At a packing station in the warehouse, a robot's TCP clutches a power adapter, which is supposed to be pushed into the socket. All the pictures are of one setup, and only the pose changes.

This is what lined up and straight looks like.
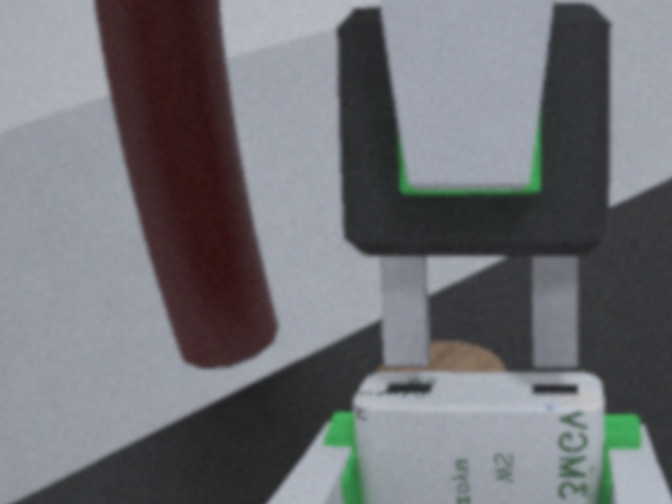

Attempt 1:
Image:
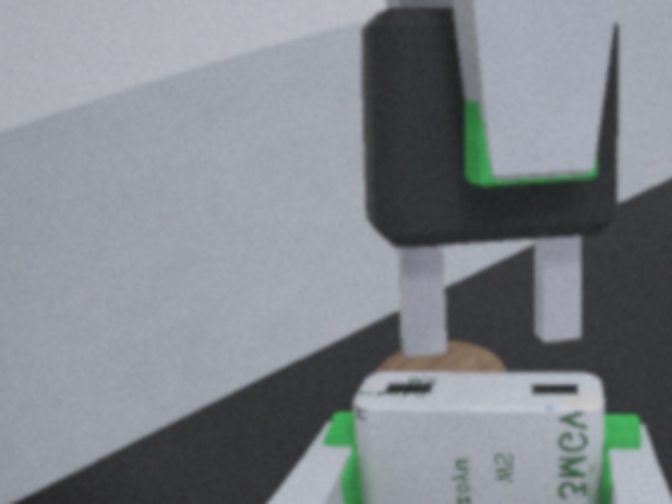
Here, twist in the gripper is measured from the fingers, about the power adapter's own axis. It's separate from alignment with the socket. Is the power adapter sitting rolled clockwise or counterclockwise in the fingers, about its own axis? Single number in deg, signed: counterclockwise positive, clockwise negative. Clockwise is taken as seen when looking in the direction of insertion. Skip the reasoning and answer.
-7.7

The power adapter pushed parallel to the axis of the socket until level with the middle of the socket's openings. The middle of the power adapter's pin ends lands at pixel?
(492, 368)
